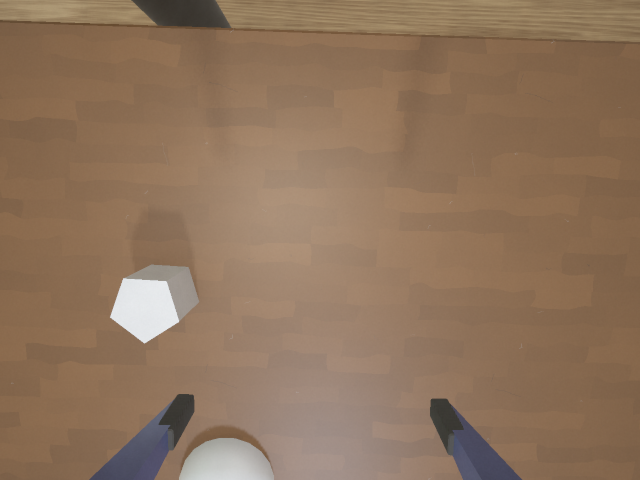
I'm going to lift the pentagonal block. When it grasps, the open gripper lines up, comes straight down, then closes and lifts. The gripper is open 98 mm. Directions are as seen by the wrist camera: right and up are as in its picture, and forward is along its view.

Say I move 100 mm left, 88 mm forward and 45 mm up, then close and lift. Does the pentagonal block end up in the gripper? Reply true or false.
true

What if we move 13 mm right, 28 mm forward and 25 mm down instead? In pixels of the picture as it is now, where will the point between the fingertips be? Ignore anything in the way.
(339, 433)

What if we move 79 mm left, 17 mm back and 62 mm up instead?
(102, 258)

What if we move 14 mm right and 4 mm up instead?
(346, 395)

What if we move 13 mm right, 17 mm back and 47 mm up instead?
(346, 298)

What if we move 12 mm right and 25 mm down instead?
(341, 465)

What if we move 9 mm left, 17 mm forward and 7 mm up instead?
(293, 374)

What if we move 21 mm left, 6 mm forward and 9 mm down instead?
(263, 420)

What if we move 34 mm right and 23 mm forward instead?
(384, 385)
